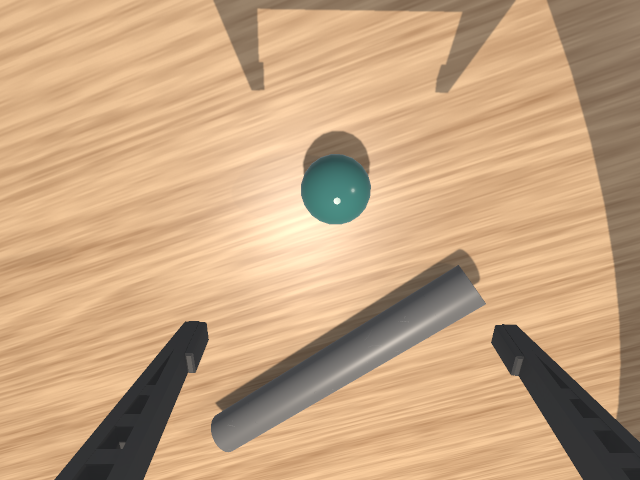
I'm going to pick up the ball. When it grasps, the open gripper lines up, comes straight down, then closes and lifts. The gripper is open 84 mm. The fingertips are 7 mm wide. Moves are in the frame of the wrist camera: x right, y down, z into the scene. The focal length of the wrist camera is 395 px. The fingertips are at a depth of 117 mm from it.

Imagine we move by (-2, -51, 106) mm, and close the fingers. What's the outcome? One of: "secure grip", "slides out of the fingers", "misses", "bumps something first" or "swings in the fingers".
secure grip

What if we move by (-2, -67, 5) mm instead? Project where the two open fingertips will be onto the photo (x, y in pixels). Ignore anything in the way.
(207, 109) and (478, 112)

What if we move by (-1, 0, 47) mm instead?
(238, 304) and (440, 306)
